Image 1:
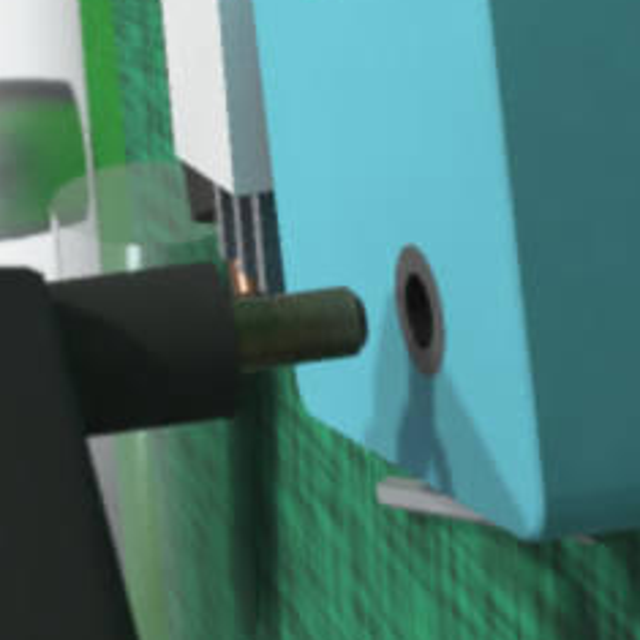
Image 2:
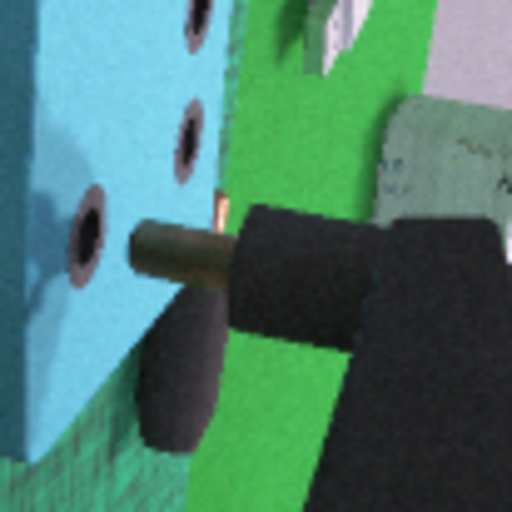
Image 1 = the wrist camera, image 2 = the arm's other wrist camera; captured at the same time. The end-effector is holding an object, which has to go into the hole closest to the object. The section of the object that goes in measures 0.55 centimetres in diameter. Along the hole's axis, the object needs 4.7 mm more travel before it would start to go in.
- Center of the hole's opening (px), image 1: [419, 310]
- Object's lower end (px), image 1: [359, 319]
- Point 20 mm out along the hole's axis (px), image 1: [164, 345]
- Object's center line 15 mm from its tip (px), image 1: [168, 345]
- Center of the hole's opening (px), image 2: [88, 237]
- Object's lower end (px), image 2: [133, 244]
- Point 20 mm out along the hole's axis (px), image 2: [290, 277]
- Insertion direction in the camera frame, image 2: [-0.98, -0.17, 0.13]
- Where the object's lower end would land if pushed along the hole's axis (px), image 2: [87, 235]
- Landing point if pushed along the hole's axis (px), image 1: [418, 311]
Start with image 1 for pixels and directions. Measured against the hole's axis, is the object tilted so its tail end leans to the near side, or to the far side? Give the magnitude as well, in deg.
0 degrees
